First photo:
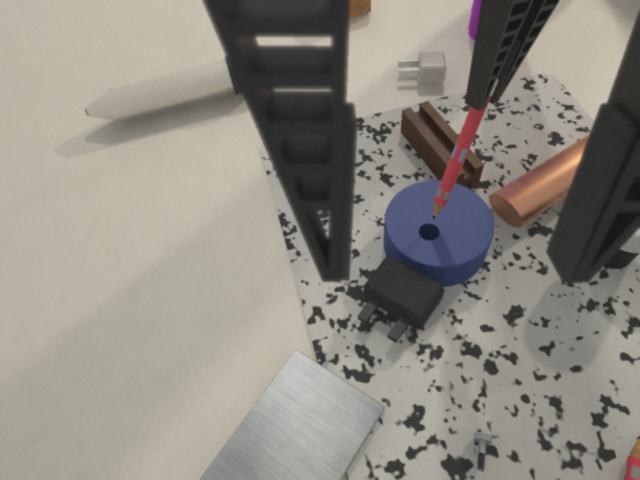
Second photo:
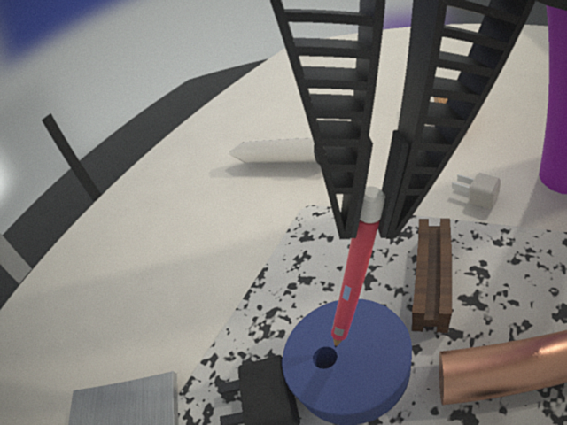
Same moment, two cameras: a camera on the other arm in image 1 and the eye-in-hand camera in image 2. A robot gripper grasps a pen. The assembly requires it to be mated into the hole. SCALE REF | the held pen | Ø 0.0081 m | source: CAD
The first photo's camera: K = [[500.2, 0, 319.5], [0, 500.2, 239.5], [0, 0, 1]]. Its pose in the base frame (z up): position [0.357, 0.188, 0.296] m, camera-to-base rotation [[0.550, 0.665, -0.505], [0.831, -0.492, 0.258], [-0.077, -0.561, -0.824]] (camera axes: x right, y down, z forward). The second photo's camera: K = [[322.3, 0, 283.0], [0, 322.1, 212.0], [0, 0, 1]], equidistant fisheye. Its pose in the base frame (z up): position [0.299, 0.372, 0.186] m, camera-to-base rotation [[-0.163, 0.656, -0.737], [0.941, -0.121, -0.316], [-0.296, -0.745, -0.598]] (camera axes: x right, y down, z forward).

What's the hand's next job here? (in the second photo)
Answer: Tilt the pen's top 16 deg left and 5 deg away from the camera, pivoting on its bottom. Move the pen 7.4 mm left. Then slide it straight in.
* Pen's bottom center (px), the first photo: [433, 218]
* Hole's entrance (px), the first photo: [429, 231]
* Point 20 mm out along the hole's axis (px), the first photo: [432, 213]
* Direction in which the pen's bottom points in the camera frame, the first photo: [-0.14, 0.71, 0.69]
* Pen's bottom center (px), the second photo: [335, 347]
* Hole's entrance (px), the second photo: [324, 357]
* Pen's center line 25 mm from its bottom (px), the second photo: [342, 322]
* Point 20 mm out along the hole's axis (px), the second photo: [316, 341]
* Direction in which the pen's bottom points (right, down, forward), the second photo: [0.00, 0.78, 0.63]
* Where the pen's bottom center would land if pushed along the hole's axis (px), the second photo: [337, 350]
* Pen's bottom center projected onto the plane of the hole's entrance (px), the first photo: [432, 223]
